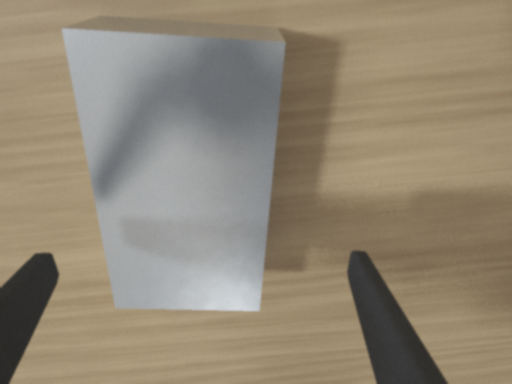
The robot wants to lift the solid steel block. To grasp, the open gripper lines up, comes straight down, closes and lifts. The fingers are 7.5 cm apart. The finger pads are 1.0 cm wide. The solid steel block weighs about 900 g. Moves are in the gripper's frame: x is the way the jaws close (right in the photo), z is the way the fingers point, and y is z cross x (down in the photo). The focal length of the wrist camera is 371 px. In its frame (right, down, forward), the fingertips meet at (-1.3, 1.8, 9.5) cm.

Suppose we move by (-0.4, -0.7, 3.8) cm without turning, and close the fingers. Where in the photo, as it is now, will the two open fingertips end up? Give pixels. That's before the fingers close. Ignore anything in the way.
(87, 170) and (311, 171)

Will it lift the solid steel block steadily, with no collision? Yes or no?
Yes

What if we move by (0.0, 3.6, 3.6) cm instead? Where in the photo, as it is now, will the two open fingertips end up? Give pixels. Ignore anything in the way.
(121, 271) and (312, 269)
